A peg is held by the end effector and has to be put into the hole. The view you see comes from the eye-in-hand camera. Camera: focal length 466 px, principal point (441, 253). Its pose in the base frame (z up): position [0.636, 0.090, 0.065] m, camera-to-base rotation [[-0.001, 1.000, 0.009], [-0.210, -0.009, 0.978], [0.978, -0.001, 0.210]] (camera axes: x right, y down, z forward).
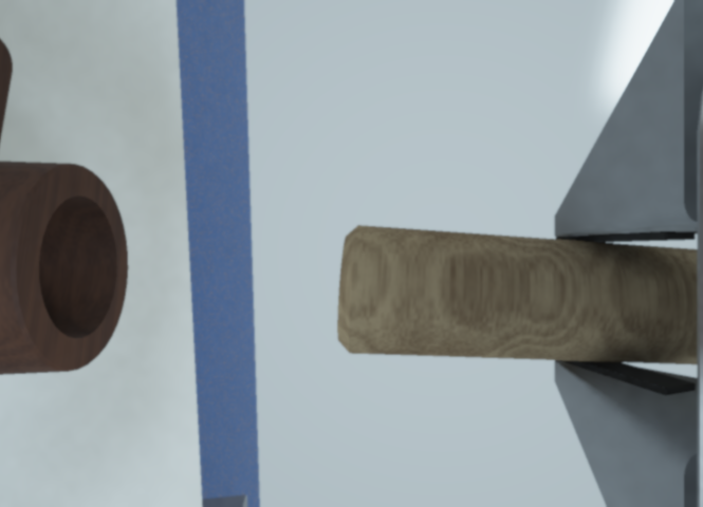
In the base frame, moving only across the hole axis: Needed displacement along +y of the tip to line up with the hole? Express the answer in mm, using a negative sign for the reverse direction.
1.4
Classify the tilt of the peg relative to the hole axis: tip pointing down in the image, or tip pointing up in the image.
Up
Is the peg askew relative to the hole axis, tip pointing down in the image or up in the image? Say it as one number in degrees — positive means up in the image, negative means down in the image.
3.9
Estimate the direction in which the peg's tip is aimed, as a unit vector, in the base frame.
[-0.06, 0.07, -1.00]
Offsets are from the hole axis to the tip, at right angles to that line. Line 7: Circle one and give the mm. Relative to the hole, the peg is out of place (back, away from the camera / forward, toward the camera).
Forward, toward the camera, 1.2 mm
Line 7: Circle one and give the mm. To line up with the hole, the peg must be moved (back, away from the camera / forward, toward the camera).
Back, away from the camera, 1.2 mm
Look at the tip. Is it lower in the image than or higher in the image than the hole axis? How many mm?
Lower, 4.0 mm
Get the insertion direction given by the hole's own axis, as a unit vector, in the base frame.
[0.00, 0.00, -1.00]
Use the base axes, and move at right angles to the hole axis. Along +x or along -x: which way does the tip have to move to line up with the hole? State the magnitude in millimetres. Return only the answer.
-x, 3.9 mm
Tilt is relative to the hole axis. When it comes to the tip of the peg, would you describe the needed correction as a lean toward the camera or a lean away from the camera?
Toward
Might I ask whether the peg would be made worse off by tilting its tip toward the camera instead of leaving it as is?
No
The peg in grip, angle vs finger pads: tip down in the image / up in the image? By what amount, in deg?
Up, 3.6°
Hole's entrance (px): (83, 266)
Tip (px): (342, 287)
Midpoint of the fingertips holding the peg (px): (567, 297)
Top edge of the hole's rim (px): (85, 196)
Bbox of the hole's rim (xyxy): [39, 196, 116, 338]
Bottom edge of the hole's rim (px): (82, 337)
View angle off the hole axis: 64.6°
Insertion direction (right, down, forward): [-0.98, 0.00, -0.21]
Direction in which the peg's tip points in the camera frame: [-0.99, -0.06, -0.14]
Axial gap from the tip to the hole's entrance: 40.4 mm
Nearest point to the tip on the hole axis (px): (342, 265)
